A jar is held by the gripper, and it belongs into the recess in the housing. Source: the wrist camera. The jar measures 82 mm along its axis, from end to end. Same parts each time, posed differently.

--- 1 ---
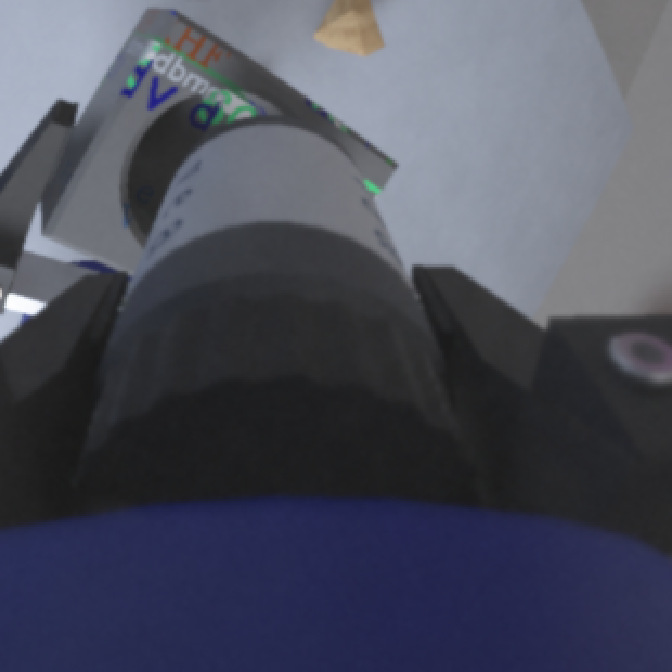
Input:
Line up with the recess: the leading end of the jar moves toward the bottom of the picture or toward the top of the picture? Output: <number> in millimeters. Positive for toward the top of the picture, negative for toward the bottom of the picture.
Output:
-1
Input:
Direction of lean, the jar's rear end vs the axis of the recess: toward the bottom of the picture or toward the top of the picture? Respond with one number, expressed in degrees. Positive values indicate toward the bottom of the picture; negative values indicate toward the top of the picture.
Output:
0.7
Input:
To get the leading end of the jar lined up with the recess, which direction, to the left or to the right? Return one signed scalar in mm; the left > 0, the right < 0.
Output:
4
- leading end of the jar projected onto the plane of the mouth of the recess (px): (237, 178)

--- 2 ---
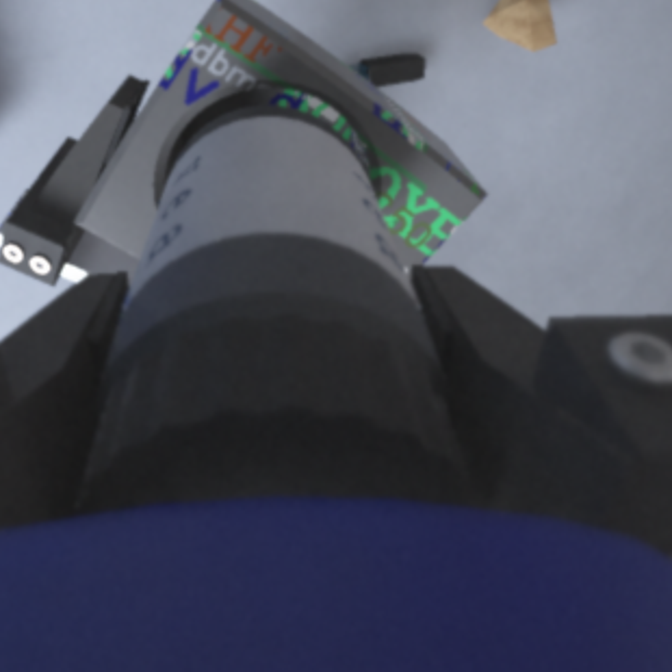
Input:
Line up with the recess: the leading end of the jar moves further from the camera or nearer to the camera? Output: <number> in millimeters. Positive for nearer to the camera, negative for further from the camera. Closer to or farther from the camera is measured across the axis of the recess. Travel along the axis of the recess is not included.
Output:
0
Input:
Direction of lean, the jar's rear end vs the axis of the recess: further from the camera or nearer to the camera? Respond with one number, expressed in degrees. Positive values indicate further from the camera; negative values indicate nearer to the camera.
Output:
0.0
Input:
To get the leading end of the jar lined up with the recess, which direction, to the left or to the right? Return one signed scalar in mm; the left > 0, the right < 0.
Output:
0
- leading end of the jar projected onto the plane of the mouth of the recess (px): (267, 190)

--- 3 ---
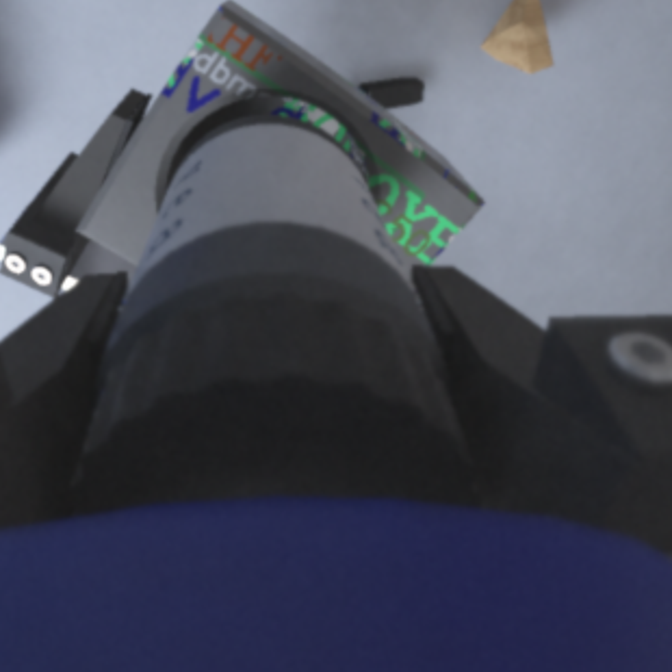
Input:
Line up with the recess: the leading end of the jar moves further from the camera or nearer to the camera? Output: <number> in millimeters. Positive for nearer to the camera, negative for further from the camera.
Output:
0
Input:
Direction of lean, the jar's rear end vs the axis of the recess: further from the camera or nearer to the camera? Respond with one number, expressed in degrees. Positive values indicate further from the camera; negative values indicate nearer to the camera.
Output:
0.0
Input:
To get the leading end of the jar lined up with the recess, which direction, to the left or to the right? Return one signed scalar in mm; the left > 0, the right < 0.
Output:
0
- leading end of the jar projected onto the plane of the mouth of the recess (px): (267, 199)

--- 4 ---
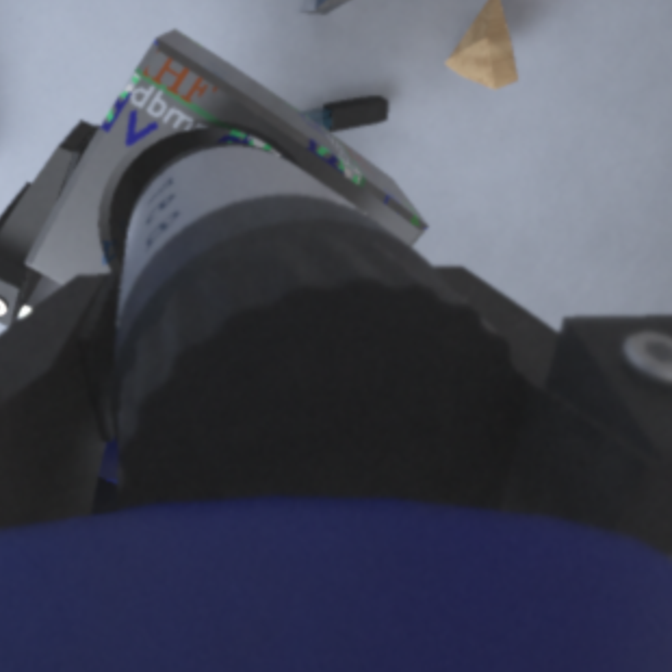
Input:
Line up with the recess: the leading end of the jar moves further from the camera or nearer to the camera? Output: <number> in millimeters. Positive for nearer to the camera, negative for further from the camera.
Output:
-1
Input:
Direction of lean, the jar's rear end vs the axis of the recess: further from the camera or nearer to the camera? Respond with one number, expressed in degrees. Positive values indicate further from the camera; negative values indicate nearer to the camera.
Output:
-7.7
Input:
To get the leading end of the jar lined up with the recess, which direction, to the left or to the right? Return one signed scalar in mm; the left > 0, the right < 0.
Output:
4
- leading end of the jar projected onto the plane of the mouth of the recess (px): (226, 229)

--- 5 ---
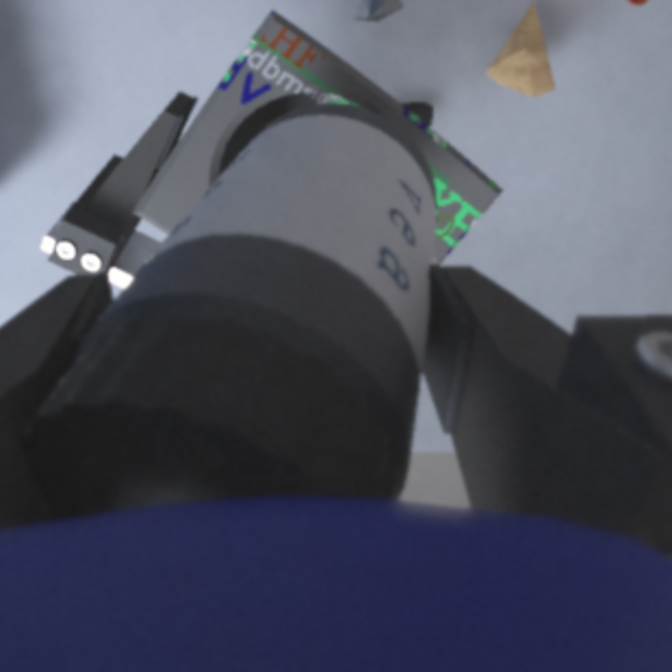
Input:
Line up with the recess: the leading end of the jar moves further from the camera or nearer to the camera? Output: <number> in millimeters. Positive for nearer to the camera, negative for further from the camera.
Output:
-2
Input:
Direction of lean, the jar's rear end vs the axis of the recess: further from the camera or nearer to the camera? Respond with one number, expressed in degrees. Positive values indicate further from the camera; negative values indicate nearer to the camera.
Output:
2.4
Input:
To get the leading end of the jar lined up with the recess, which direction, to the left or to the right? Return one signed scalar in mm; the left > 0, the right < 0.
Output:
5
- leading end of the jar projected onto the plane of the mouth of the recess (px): (327, 171)

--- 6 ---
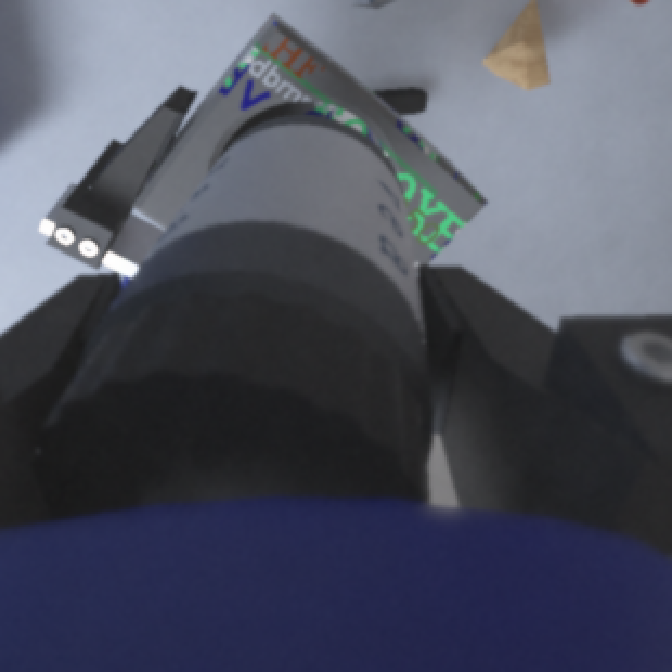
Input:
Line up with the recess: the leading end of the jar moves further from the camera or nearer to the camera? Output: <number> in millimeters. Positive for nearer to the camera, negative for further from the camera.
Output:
-5
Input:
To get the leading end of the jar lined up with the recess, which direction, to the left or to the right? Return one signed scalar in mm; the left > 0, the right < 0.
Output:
0
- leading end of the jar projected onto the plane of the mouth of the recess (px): (299, 170)
